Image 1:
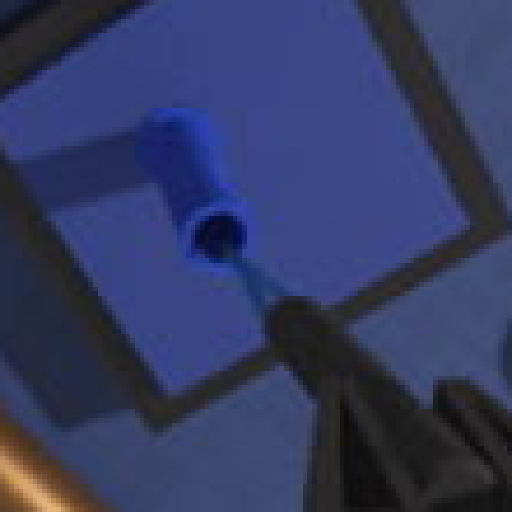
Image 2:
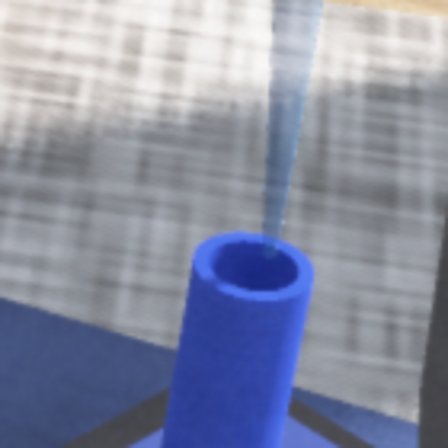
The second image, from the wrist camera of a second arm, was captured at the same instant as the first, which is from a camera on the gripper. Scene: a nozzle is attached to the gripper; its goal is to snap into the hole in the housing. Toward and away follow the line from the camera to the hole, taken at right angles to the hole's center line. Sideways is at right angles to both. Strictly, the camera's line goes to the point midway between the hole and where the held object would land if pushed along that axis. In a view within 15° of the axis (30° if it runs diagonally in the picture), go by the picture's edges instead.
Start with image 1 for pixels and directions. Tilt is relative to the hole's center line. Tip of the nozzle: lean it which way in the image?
Right
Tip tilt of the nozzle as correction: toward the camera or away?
As correction, the tip should be tilted 9° toward the camera.
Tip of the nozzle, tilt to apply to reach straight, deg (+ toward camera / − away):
9°
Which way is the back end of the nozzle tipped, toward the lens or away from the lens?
Toward the lens
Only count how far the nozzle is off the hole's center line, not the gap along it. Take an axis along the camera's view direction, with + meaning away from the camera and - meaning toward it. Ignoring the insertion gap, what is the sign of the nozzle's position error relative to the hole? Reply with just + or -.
+
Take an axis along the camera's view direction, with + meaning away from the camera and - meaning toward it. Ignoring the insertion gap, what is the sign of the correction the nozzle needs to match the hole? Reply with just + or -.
-
